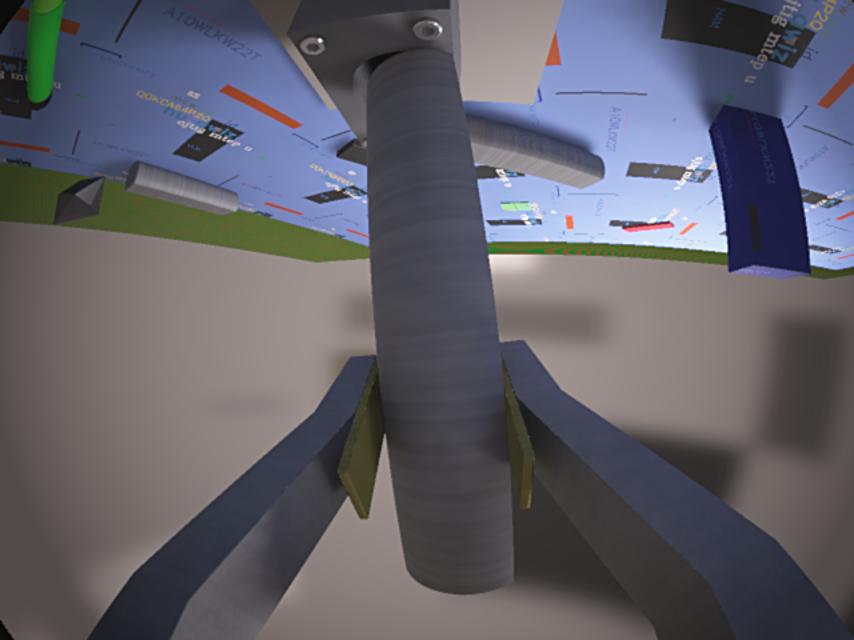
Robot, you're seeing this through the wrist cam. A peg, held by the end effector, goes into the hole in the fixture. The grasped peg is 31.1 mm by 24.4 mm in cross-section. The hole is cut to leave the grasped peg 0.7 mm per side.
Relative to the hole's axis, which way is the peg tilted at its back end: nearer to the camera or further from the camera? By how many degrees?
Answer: nearer, 8°
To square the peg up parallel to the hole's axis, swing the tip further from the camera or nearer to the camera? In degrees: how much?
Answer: nearer, 8°
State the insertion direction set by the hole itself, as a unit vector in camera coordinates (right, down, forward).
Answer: [0.04, -1.00, -0.05]
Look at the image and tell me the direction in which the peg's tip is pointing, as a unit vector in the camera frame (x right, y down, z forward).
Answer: [-0.10, -0.99, 0.08]
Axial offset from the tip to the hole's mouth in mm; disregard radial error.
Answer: 2.7 mm
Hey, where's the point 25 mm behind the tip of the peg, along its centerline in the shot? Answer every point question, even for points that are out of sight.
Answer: [429, 153]
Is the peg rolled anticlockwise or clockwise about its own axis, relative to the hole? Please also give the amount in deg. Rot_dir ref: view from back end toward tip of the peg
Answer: clockwise, 2°
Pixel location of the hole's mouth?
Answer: [406, 86]
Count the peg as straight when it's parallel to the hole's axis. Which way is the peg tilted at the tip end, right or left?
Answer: Left
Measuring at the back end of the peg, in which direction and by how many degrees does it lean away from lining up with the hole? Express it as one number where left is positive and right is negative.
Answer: -7°
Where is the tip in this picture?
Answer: [421, 87]
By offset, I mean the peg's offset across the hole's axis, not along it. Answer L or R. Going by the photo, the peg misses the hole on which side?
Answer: R
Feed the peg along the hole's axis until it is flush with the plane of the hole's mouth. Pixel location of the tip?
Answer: [422, 80]
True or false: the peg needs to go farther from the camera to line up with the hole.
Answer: True
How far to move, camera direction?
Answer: 3.8 mm away from the camera.
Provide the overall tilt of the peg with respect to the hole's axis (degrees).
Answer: 11°
